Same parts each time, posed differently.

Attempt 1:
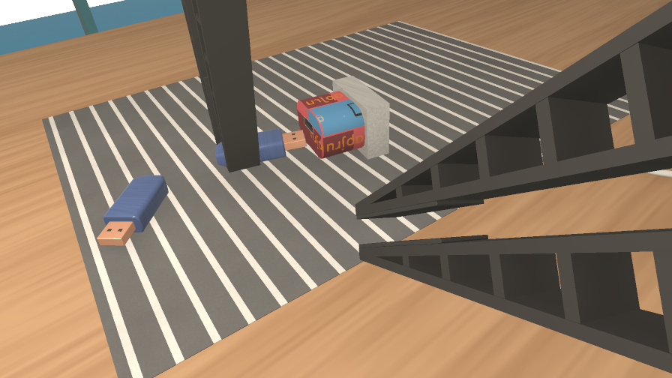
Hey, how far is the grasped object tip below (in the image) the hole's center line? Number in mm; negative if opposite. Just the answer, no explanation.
6.4

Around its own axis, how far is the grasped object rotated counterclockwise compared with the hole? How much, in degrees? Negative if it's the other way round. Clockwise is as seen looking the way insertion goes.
2

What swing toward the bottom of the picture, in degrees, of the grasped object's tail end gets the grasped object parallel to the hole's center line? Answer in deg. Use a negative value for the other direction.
4

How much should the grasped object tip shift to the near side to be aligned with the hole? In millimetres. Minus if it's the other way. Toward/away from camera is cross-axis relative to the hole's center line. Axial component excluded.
-8.2

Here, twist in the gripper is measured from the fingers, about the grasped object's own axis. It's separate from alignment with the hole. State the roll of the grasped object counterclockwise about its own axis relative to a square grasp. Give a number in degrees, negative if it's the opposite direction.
0
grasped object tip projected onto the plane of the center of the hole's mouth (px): (315, 135)

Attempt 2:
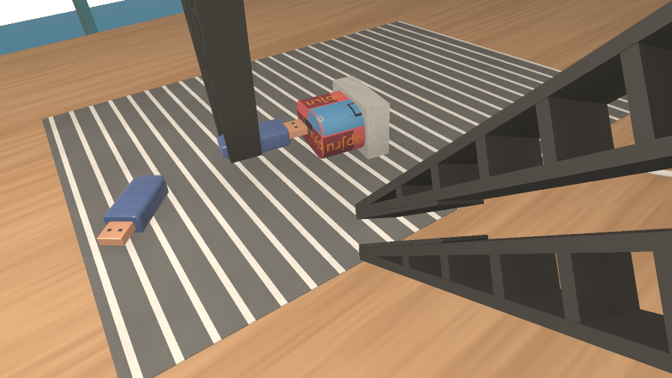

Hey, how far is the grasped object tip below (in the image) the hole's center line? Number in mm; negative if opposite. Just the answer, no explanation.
0.0

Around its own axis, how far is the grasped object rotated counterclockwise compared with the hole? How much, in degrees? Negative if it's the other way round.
0

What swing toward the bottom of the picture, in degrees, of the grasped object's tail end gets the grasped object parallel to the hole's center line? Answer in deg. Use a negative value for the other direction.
0

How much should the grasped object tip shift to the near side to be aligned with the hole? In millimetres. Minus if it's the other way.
0.0

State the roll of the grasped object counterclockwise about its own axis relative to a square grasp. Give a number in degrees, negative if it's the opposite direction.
0
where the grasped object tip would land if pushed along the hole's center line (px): (308, 125)

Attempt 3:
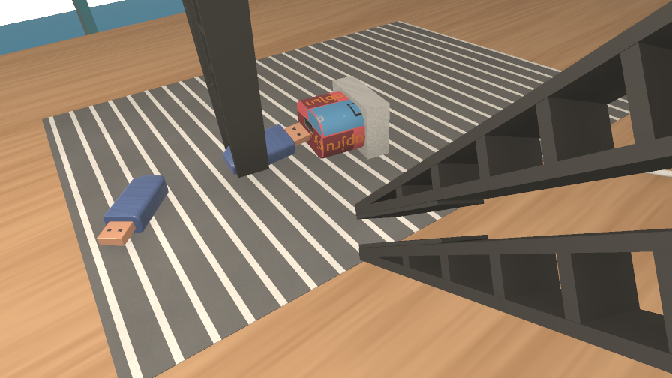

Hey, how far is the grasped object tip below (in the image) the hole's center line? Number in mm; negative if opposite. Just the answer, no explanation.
2.7

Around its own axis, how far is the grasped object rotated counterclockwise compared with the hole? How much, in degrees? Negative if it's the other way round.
-17

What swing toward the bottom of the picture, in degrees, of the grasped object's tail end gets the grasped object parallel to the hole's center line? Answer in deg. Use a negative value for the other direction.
-8

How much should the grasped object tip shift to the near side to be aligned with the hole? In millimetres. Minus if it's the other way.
2.7

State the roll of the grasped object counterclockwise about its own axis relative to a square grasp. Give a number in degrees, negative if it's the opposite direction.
-17
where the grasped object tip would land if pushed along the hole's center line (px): (308, 129)

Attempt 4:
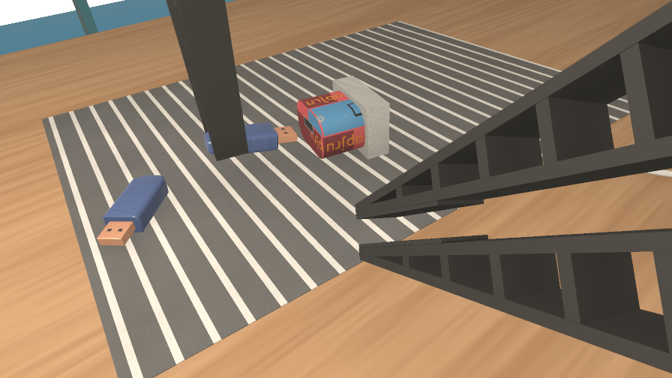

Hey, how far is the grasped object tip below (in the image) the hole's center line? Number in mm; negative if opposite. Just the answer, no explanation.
2.5

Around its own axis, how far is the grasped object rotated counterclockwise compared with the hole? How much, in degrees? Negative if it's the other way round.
1

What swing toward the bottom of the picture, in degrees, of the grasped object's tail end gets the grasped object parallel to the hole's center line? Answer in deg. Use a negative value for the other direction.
8

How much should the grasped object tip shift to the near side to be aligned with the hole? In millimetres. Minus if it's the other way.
0.4

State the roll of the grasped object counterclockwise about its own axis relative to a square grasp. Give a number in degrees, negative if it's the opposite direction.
0
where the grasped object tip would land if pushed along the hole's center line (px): (309, 129)

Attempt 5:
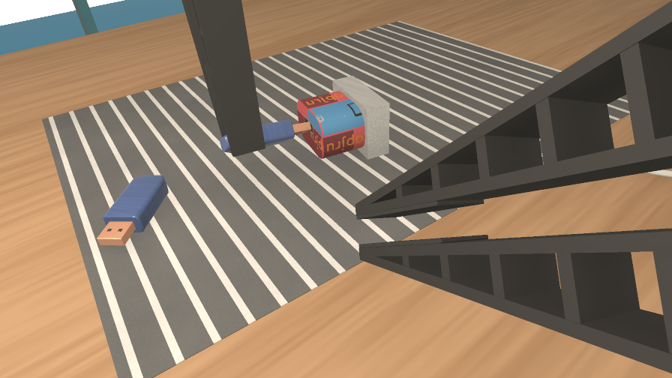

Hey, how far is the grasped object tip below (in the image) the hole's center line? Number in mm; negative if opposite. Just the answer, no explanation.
1.0

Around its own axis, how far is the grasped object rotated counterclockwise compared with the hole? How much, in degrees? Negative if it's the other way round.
35

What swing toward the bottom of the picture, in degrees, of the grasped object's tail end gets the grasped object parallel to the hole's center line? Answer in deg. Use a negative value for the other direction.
3

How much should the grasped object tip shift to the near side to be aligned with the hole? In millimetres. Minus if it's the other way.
-2.2

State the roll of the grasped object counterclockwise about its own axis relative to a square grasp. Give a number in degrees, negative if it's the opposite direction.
26
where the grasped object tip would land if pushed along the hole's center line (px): (310, 126)

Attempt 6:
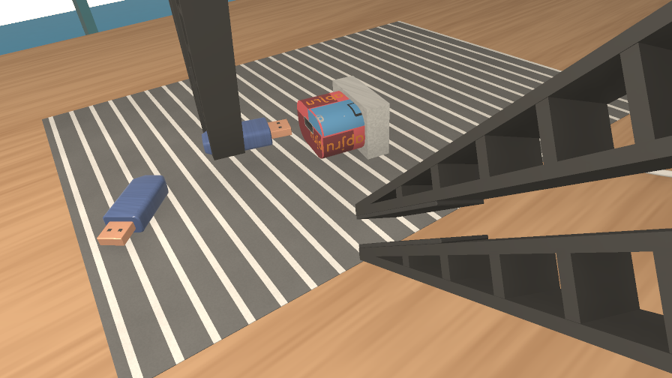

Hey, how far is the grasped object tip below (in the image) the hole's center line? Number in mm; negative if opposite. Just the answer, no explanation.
-1.9

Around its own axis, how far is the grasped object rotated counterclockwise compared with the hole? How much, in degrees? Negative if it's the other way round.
-1

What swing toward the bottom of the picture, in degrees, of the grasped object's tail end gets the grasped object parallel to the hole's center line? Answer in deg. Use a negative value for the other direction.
3

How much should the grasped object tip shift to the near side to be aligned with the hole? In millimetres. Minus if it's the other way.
3.5

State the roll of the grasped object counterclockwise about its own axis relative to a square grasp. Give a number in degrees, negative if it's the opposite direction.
0
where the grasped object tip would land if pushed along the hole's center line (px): (306, 122)

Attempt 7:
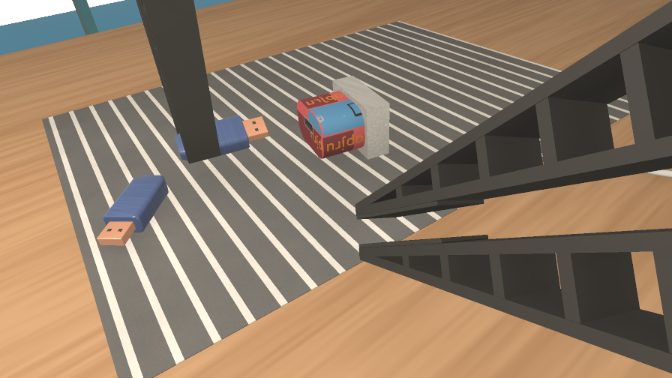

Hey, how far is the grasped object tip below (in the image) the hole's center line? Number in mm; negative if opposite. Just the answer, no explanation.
-5.5

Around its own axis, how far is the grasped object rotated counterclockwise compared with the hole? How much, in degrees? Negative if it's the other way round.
-24

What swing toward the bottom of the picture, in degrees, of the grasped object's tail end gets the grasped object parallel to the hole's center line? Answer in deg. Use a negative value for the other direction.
0

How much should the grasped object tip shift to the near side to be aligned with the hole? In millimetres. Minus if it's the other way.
5.2

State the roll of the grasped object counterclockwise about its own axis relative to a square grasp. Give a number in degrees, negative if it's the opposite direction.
-24
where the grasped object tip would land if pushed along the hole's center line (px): (303, 116)

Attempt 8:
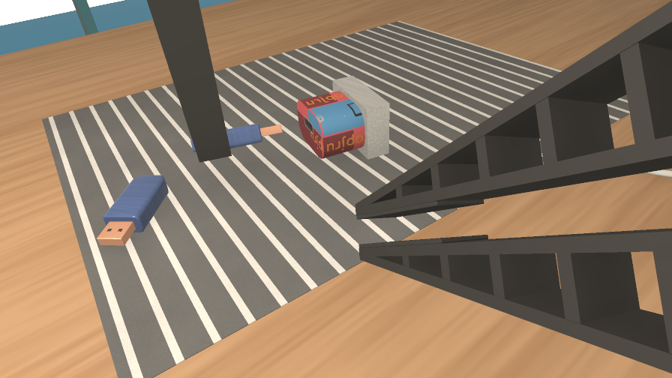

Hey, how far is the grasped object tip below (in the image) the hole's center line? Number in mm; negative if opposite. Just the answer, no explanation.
-2.1

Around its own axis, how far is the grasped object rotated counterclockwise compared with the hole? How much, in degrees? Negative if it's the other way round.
27

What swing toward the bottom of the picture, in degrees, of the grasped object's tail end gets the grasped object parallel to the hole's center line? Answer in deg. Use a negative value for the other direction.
3

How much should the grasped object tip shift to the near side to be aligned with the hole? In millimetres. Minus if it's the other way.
0.2

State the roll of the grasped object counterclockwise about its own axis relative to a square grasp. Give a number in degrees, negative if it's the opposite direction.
27
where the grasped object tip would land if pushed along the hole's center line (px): (307, 121)
